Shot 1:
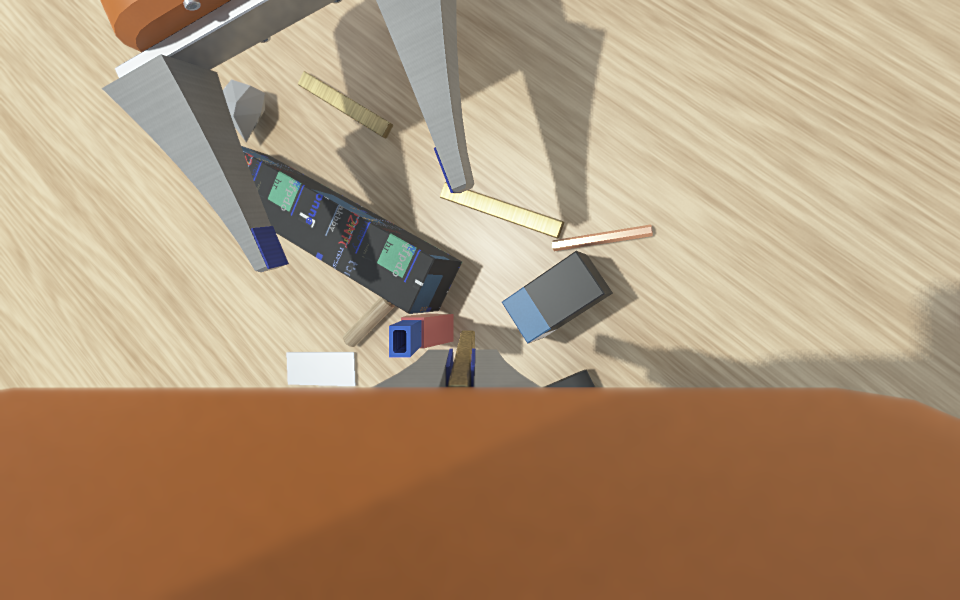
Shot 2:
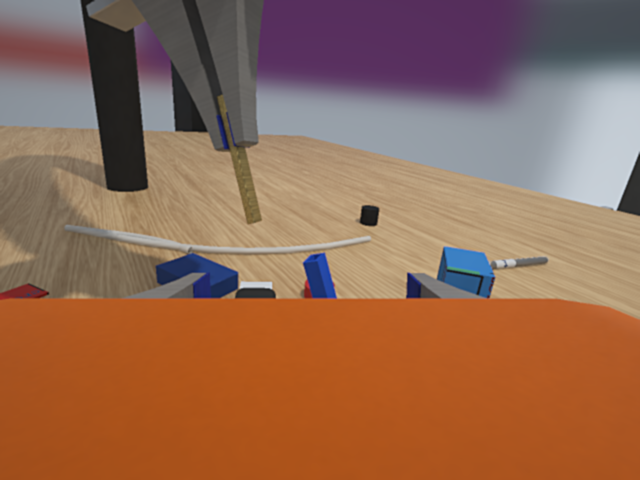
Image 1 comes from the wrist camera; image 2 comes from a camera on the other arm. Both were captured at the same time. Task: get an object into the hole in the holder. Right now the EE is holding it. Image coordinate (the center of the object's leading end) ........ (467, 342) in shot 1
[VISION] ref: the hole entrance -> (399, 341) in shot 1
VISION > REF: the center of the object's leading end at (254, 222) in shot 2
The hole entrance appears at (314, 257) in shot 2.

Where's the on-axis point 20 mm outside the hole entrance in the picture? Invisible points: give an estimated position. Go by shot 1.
(390, 347)

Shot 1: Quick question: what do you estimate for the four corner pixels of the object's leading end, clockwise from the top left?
(460, 330), (475, 330), (475, 355), (460, 355)

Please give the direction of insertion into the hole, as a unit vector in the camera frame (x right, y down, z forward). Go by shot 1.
[0.00, -0.02, 1.00]

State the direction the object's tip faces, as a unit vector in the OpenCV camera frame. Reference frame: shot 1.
[0.01, -0.13, 0.99]

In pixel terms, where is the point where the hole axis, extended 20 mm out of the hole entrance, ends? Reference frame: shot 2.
(303, 219)

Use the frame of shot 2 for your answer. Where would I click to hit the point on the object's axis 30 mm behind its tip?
(241, 164)

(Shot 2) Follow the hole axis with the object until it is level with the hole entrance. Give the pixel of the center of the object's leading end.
(268, 265)

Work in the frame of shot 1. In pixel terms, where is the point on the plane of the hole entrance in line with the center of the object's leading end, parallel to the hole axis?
(469, 336)

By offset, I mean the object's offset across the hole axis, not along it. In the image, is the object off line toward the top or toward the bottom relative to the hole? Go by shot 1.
Toward the top

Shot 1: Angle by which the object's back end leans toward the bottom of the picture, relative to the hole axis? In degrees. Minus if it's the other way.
6

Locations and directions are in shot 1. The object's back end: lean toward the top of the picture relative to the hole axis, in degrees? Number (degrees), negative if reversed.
-6

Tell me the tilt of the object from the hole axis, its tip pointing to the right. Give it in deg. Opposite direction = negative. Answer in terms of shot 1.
1

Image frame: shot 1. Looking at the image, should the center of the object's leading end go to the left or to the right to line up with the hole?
Left
